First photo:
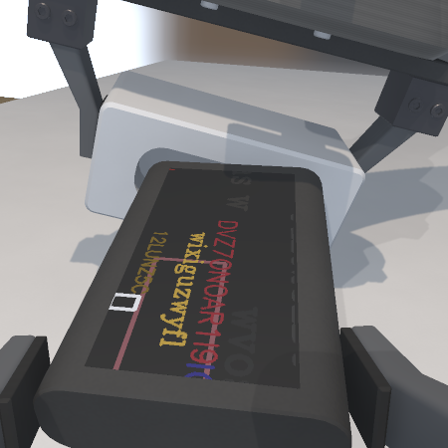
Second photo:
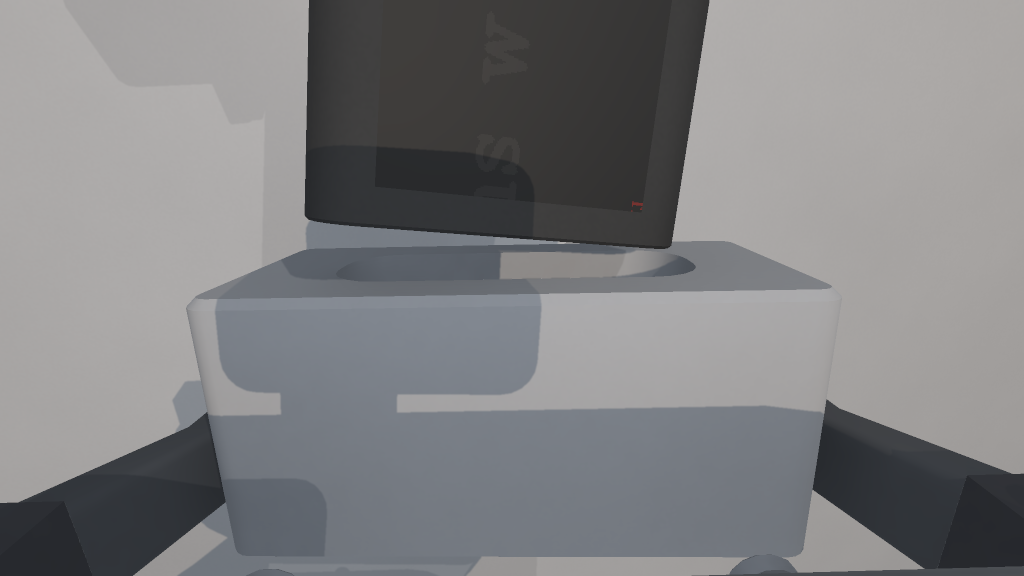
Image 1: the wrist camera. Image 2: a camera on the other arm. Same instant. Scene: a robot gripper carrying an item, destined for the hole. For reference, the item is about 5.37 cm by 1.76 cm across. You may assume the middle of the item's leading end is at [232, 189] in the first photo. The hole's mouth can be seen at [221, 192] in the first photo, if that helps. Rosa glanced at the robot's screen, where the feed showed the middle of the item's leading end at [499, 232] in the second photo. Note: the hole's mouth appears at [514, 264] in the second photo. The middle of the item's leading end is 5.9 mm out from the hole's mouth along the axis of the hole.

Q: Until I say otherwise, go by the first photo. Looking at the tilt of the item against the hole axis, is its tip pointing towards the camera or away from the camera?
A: towards
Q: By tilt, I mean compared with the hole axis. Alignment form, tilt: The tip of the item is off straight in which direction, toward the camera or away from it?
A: The tip is off straight by 2° toward the camera.
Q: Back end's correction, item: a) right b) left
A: a
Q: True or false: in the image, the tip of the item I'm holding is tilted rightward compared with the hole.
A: True
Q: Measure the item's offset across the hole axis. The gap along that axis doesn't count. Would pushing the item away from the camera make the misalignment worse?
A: No
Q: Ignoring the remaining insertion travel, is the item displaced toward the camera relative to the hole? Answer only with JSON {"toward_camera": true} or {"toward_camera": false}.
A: {"toward_camera": true}
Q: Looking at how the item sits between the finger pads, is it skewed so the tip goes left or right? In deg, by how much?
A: right, 10°
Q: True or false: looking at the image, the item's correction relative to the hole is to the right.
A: False
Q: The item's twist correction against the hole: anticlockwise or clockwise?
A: The twist correction is clockwise.
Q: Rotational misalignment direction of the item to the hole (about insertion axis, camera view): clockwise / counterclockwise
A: counterclockwise
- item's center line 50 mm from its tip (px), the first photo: [212, 296]
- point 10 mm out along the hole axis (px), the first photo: [222, 207]
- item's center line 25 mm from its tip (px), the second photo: [515, 54]
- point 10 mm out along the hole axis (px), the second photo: [512, 201]
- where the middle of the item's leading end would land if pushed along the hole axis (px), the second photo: [500, 271]
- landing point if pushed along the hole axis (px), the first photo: [231, 181]
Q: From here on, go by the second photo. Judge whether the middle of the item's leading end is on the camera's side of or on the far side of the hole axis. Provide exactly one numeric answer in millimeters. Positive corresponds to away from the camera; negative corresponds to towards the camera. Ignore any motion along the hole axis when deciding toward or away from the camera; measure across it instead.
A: -4.6
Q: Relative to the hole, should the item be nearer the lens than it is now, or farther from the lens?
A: Farther
